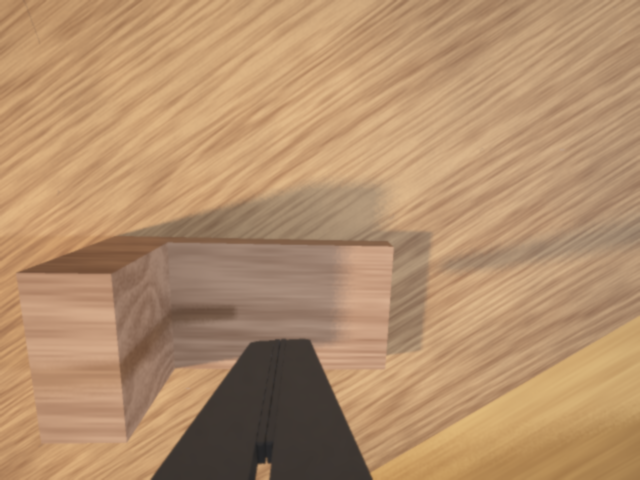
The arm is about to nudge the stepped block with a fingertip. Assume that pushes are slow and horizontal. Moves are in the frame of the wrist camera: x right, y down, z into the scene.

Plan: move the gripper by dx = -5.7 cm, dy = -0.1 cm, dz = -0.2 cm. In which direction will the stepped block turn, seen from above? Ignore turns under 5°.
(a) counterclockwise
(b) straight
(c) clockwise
b

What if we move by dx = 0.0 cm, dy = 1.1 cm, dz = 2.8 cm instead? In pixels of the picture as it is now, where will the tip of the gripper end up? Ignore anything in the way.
[289, 353]

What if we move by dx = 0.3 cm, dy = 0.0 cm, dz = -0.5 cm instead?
[289, 350]
